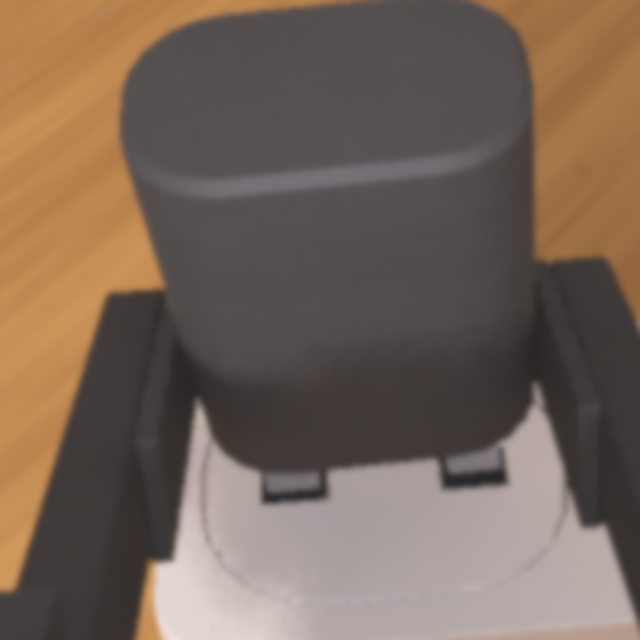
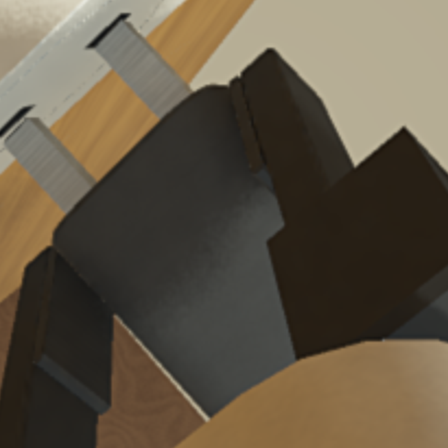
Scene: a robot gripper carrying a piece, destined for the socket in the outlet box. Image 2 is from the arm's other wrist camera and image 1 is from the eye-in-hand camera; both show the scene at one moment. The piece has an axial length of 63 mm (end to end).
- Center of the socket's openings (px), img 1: (383, 475)
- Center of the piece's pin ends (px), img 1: (383, 468)
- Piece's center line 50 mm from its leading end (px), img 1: (339, 181)
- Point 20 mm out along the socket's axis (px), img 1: (376, 368)
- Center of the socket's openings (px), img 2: (59, 77)
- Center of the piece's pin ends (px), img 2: (63, 81)
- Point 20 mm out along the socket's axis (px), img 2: (140, 171)
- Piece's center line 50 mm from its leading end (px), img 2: (275, 311)
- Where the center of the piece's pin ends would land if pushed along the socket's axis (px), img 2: (59, 77)
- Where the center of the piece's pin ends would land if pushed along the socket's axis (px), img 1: (383, 473)
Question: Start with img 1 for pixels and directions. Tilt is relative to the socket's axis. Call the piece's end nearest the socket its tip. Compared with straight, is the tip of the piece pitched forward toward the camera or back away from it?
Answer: The tip is pitched back away from the camera.
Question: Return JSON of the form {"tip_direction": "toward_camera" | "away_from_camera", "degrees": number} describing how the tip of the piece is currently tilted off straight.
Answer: {"tip_direction": "away_from_camera", "degrees": 4}
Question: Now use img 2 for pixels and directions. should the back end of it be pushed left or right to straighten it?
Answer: left
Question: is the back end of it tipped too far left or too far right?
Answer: right
